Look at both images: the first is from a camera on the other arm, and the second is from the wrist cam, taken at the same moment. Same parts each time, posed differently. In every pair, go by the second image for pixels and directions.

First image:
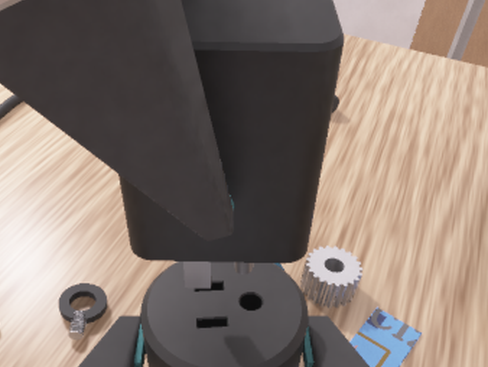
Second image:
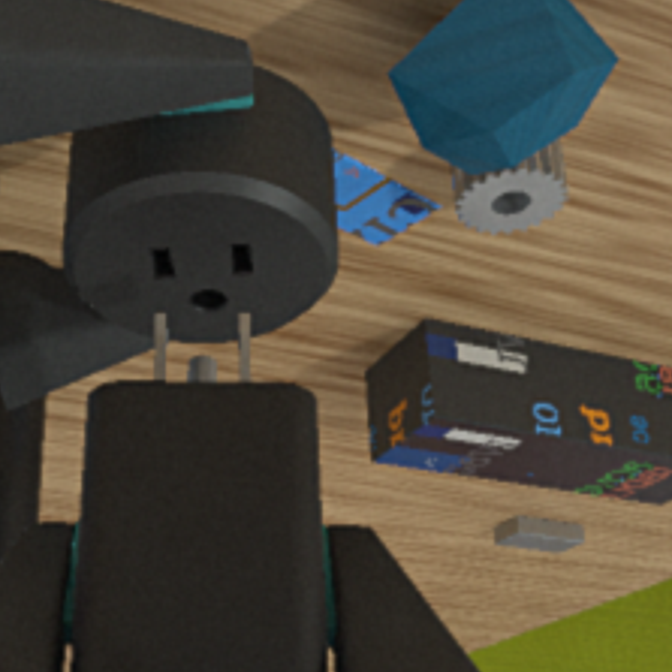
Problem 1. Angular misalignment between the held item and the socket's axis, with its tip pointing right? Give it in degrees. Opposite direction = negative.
0
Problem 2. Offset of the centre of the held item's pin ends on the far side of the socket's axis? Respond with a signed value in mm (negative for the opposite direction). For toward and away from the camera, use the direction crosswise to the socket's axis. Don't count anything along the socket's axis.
-2.7
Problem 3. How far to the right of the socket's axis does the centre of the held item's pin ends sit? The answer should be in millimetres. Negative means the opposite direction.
-0.3
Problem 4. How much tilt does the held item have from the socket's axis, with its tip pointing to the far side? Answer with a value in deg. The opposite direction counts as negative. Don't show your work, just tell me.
0
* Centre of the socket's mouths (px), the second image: x=204, y=280
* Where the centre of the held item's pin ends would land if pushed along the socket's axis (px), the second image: x=203, y=271

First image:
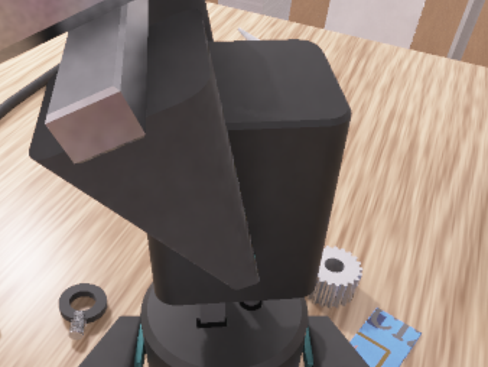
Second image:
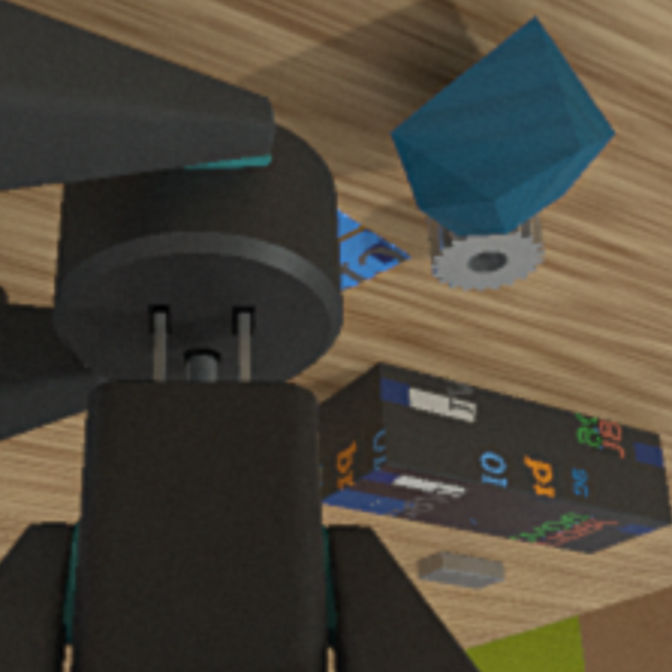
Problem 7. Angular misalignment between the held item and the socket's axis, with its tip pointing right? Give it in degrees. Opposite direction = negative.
0
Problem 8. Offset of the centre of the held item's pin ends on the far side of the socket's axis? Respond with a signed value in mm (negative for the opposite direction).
0.1
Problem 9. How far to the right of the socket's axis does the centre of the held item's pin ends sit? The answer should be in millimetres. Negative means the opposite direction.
0.1
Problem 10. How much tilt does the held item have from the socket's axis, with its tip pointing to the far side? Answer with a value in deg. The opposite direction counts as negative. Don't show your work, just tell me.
0
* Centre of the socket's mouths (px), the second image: x=201, y=338
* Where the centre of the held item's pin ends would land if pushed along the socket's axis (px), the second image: x=202, y=339

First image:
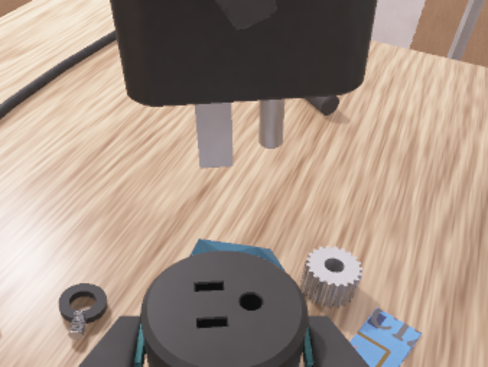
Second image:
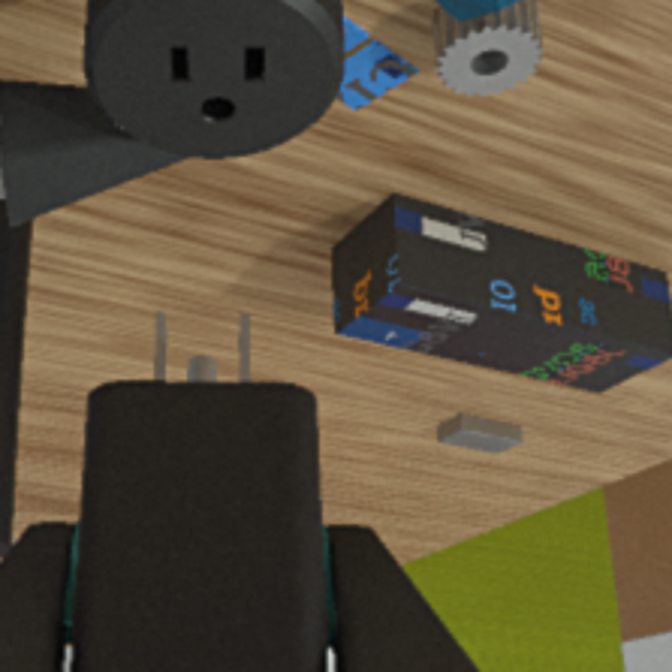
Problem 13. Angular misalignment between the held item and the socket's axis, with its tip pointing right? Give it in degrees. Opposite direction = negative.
0
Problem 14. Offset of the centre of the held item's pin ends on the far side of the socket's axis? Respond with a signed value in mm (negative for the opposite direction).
1.2
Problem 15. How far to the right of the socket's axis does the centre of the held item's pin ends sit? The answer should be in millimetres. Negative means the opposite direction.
-2.1
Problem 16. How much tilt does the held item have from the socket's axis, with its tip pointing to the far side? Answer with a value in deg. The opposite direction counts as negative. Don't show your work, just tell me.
3
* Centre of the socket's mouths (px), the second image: x=217, y=86
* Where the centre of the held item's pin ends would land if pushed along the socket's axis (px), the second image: x=205, y=91

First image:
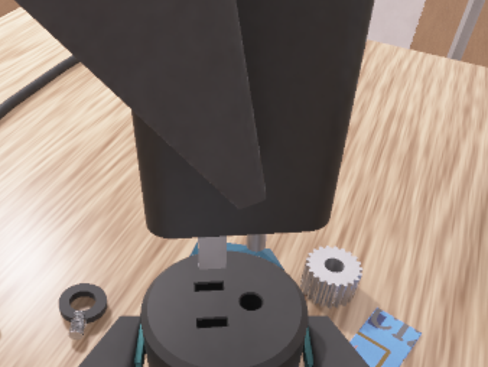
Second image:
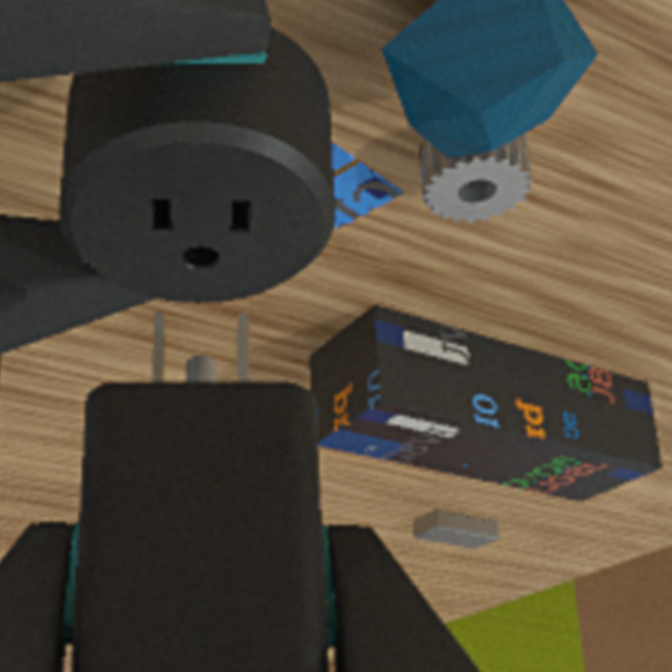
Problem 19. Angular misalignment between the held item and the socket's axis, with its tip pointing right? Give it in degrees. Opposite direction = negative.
0
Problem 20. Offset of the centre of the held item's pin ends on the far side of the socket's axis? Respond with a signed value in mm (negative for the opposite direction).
0.2
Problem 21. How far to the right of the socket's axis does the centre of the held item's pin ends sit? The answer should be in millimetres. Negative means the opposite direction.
0.2
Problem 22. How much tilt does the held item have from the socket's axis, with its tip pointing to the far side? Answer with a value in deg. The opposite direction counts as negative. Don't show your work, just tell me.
0
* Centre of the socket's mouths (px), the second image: x=200, y=236
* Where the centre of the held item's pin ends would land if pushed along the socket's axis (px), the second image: x=201, y=237

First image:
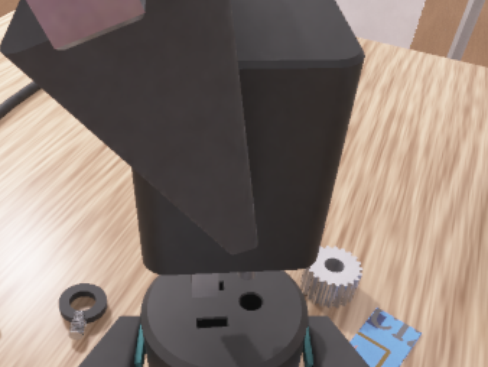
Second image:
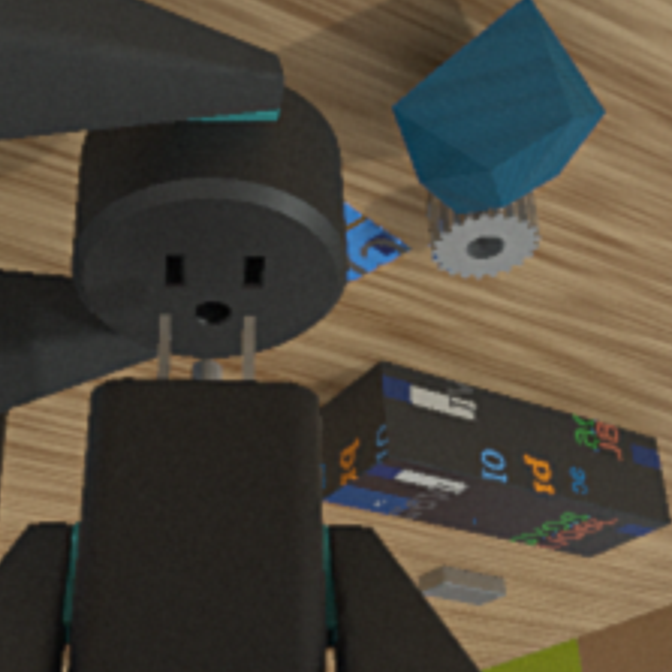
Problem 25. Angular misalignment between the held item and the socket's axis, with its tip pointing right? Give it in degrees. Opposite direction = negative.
1
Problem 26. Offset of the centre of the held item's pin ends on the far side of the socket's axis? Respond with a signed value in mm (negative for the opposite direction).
-1.8
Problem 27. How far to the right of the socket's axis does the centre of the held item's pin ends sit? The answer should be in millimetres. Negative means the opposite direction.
-1.0
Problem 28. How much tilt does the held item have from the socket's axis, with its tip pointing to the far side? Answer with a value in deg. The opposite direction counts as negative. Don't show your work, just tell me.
-1
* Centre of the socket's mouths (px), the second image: x=213, y=291
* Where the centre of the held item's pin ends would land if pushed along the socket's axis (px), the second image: x=207, y=284

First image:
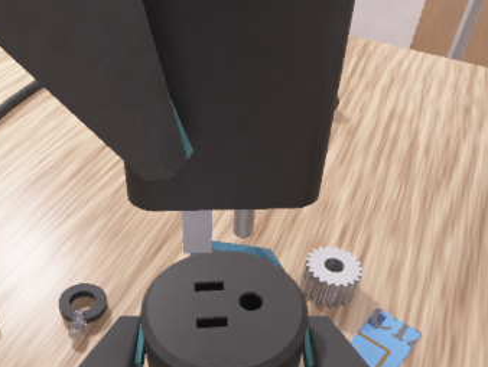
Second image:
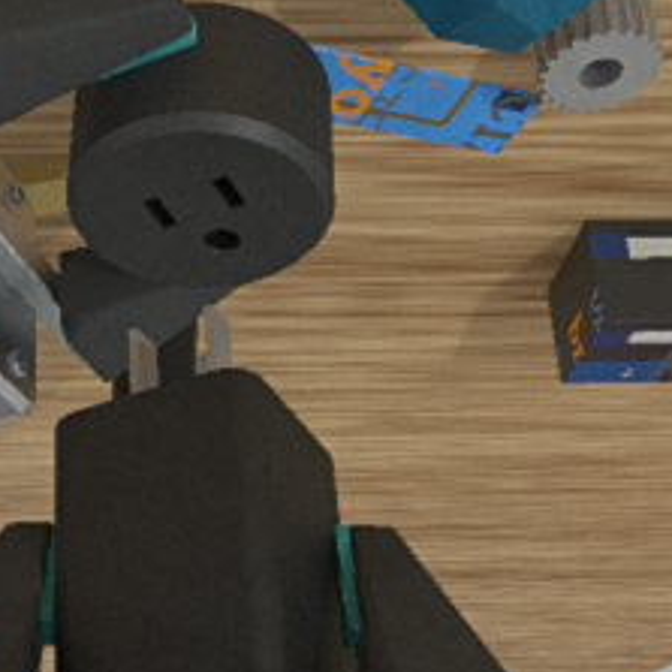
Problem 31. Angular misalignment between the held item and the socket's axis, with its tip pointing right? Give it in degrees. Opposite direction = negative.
-4
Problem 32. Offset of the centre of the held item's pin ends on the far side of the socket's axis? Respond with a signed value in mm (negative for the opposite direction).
-2.7
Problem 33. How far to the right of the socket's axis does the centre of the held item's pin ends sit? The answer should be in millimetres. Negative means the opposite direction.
-1.6
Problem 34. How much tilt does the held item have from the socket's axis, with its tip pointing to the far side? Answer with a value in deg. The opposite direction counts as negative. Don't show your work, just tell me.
0
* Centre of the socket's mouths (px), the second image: x=207, y=222
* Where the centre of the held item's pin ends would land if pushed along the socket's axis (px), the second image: x=197, y=211
